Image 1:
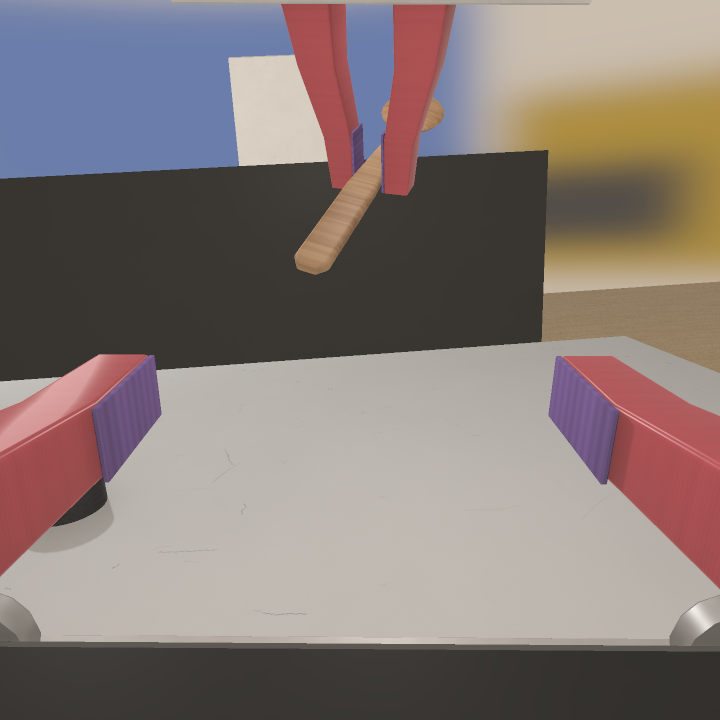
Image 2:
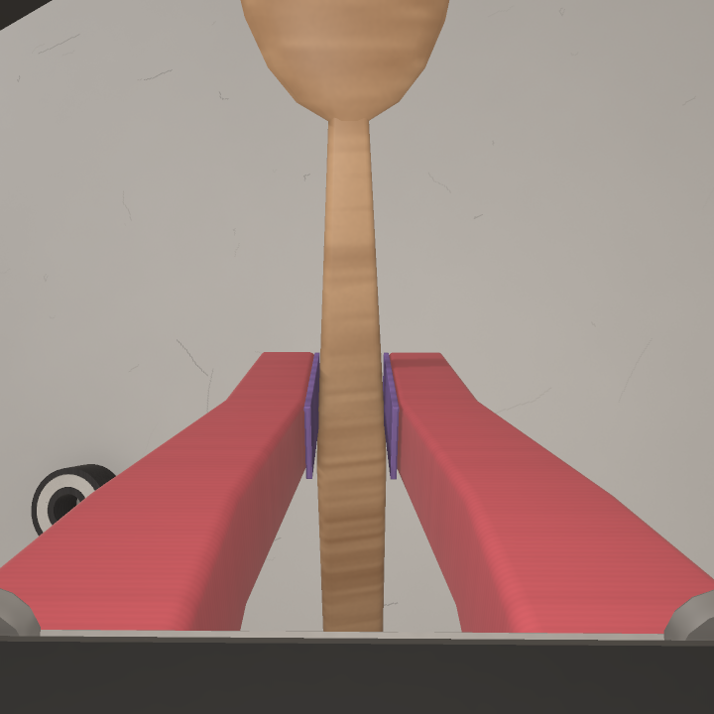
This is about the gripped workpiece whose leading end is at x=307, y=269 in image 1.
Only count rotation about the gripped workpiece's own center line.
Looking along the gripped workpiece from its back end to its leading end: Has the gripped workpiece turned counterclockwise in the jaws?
Yes
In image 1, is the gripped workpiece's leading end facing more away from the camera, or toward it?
Toward
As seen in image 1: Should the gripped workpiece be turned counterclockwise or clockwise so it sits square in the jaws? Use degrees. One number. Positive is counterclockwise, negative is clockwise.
+10
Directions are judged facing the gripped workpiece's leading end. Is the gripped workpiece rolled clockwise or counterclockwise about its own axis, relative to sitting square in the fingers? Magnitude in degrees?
10 degrees clockwise
